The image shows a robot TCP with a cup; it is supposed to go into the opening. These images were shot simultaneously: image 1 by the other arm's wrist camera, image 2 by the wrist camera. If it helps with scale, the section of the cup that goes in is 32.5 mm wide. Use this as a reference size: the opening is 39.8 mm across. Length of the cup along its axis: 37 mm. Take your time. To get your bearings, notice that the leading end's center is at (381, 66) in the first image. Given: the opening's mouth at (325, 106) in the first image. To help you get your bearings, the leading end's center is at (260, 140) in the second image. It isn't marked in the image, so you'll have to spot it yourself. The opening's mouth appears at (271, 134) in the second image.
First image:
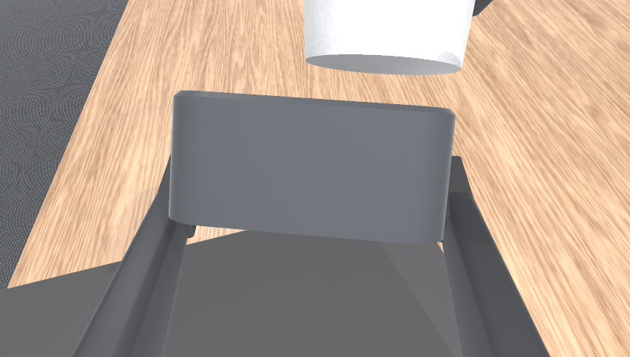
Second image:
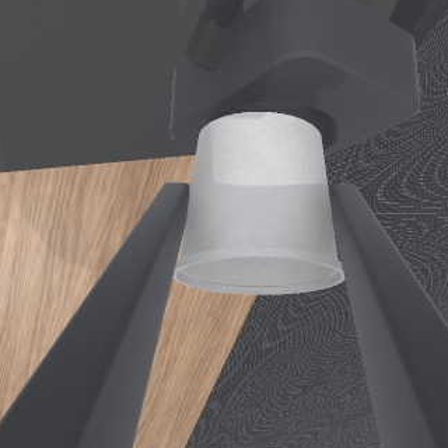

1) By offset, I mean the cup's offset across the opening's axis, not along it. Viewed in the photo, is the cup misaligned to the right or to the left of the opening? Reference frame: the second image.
Left
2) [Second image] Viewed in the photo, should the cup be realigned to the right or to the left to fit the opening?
Right
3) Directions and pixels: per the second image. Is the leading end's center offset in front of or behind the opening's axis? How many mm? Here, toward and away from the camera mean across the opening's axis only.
14.8 mm in front
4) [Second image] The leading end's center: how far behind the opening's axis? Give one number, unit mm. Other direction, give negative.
-14.8
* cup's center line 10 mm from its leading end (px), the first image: (385, 17)
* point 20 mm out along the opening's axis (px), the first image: (331, 18)
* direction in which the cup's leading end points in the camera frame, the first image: [-0.07, 0.99, 0.11]
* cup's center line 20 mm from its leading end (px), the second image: (259, 212)
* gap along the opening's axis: 9.0 mm
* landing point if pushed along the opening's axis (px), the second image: (260, 110)
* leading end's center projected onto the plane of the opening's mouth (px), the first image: (378, 109)
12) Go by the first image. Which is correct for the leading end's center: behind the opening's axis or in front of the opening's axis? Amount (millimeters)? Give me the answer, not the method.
9.5 mm in front
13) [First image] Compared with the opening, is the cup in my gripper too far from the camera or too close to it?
It's too close to the camera.
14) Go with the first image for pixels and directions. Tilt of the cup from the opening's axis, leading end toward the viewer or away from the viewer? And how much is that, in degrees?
0°
